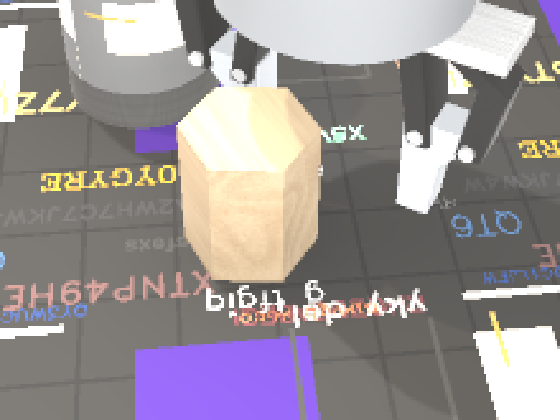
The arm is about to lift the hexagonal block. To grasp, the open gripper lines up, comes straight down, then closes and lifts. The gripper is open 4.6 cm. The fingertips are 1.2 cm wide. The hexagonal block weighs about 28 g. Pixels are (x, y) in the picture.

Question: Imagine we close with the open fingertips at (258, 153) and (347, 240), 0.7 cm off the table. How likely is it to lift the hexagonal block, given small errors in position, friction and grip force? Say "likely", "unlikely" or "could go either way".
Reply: could go either way
